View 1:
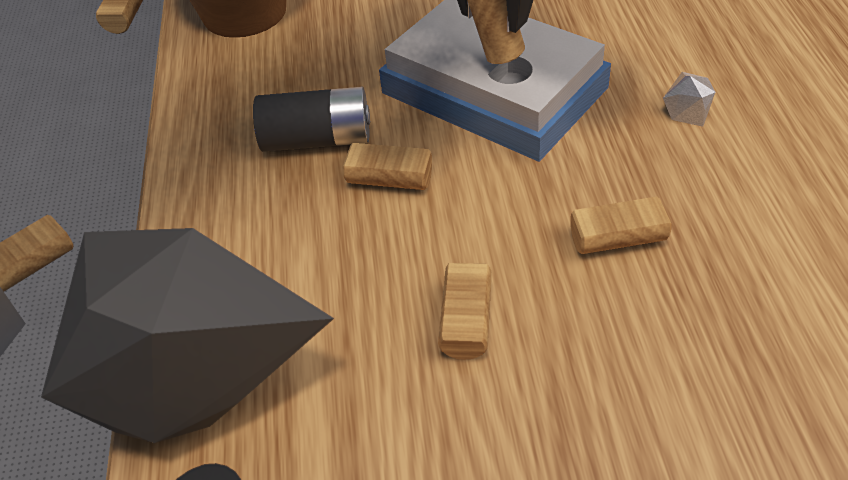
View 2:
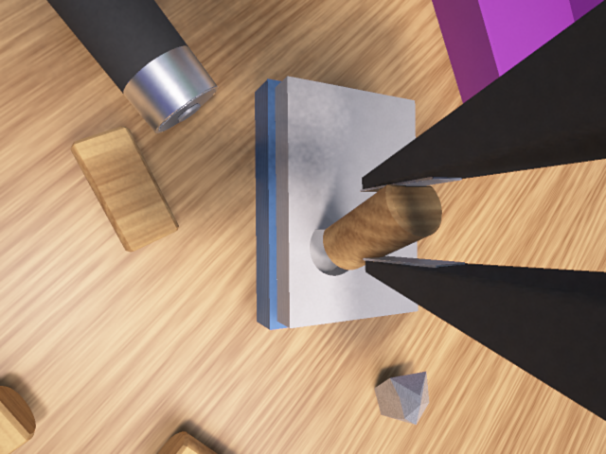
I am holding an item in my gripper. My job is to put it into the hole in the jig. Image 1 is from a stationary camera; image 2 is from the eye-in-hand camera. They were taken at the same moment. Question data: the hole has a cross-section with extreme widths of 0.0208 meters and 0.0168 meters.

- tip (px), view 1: (506, 54)
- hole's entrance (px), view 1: (509, 69)
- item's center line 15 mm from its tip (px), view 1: (496, 24)
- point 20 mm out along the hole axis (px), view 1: (509, 32)
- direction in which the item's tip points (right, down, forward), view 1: [0.33, 0.76, 0.57]
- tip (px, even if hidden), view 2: (345, 244)
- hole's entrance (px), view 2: (335, 247)
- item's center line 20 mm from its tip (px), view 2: (379, 224)
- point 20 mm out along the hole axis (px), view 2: (368, 249)
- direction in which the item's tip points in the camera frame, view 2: [-0.41, 0.34, 0.85]
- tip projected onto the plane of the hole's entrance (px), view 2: (332, 243)
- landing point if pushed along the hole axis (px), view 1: (506, 70)

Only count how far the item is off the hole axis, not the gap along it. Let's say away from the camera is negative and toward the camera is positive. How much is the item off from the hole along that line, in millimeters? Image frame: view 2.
+1.3 mm

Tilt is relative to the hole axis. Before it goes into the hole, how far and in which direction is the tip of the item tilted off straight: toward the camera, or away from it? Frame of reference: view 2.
2° away from the camera

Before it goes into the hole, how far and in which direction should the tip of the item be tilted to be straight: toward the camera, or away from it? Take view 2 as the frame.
2° toward the camera

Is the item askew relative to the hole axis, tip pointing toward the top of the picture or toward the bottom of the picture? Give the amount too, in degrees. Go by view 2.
down, 19°

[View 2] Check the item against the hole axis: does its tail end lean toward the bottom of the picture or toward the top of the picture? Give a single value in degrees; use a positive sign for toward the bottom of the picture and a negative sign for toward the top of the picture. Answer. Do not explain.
-19

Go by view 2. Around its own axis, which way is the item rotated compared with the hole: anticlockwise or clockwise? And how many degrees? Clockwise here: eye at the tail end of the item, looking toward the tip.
anticlockwise, 2°
